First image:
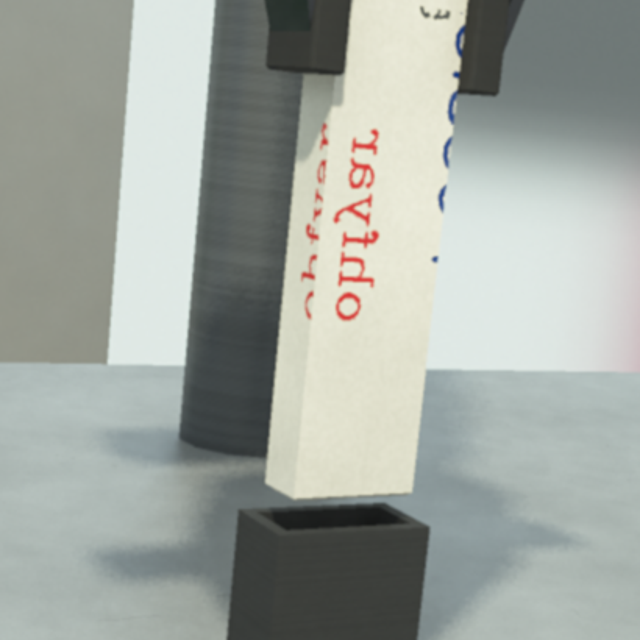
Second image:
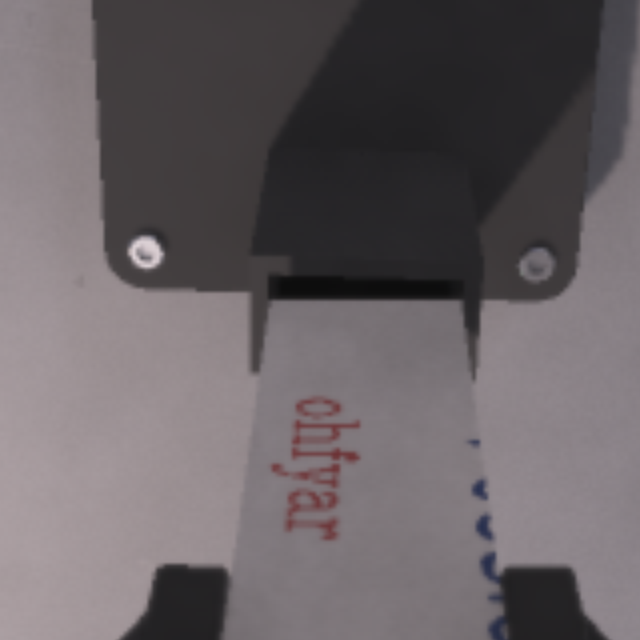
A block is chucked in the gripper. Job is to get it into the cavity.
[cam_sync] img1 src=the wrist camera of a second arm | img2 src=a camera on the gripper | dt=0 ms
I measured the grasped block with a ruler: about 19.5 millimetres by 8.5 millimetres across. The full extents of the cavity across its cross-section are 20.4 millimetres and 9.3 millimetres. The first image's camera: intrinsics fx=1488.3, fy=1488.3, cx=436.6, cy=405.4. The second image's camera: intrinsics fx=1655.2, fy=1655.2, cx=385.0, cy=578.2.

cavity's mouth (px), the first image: (334, 518)
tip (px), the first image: (338, 491)
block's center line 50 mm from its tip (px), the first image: (375, 140)
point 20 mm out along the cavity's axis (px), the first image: (348, 382)
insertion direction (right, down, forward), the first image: [-0.11, 0.98, 0.18]
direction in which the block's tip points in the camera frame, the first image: [-0.11, 0.98, 0.18]
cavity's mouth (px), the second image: (365, 319)
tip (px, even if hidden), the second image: (365, 336)
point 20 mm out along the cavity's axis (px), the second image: (364, 396)
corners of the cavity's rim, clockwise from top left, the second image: (268, 274), (463, 280), (458, 363), (268, 357)
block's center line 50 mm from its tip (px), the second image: (365, 577)
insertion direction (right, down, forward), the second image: [-0.01, -0.50, 0.86]
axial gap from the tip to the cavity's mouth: 0.41 cm
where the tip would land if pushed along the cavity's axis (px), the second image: (365, 321)
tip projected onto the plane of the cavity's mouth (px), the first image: (336, 518)

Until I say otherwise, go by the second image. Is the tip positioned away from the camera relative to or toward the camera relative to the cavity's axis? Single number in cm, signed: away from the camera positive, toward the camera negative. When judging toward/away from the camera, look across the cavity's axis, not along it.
0.02

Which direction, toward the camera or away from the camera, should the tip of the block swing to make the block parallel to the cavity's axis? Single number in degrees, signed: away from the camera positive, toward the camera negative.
0

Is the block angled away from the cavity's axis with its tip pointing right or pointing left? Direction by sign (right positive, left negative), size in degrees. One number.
0
